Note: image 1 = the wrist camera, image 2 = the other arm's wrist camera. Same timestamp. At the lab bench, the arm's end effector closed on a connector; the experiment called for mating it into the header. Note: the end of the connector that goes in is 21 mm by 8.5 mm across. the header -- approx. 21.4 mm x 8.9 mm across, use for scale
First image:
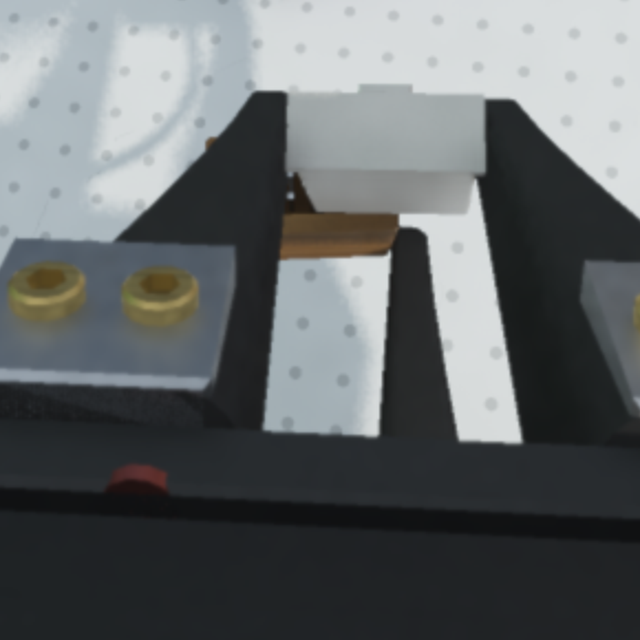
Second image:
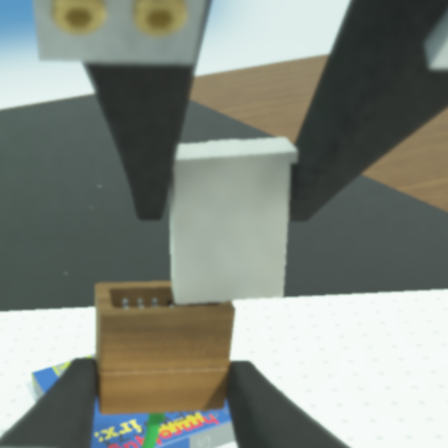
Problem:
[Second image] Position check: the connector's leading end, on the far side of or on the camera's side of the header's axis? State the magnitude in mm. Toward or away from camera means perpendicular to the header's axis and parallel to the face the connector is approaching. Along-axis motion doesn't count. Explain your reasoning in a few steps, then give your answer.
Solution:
The second image: leading end at (226, 291), header at (163, 296)
The first image: leading end at (391, 182), header at (300, 182)
Let g be the gap along the axis, d the offset away from the second image's camera, and s the offset to the right in the second image
s ≈ 12.2 mm
In the second image it looks 1.7 mm out along the axis: 0.89 g + 0.45 d - 0.02 s = 1.7
In the first image it looks -0.9 mm out along the axis: 0.22 g + 0.94 d - 0.26 s = -0.9
Solving: g = 1.1 mm, d = 2.2 mm
Final answer: 2.2 mm to the far side

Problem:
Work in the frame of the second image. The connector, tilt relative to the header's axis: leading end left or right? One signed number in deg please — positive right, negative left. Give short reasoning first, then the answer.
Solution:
Leading end at (226, 291)
20 mm back along its center line: (227, 195)
If it were straight, that would be at (236, 195)
The difference has a component of 8.9 px left
At about 5.45 px/mm, that's 8.9 / 5.45 = 1.6 mm
Its rear end leans asin(1.6 / 20) = 5° that way, so its leading end points right
Final answer: 5

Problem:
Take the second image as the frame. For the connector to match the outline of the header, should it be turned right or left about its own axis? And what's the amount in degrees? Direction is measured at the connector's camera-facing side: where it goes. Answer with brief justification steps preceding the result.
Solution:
Across its leading end, its midline runs from (173, 295) to (278, 288)
Matched to the header, that would run from (174, 297) to (277, 286)
So it's rolled about 4° left
Final answer: 4° right

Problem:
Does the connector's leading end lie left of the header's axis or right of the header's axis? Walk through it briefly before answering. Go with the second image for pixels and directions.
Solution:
Leading end at (226, 291), header at (163, 296)
Gap along the axis ≈ 1.1 mm
Pushed straight in, it lands at (225, 296)
Its miss has a component of 61.7 px right
Scale that way ≈ 5.04 px/mm
Offset = 61.7 / 5.04 = 12.2 mm
Final answer: Right

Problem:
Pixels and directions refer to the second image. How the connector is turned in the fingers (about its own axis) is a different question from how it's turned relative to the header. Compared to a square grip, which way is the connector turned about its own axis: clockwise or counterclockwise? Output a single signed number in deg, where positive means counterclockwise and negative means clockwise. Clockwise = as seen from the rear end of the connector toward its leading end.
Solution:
0
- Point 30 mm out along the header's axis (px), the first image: (297, 125)
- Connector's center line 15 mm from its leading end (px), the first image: (388, 158)
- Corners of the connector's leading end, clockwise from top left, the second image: (171, 285), (274, 278), (283, 298), (175, 305)
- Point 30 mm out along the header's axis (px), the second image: (172, 146)
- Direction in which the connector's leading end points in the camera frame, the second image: [0.06, 0.87, 0.49]
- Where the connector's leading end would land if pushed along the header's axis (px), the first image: (391, 184)

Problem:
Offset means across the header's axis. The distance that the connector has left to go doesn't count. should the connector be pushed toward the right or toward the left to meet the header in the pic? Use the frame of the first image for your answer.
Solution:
toward the left
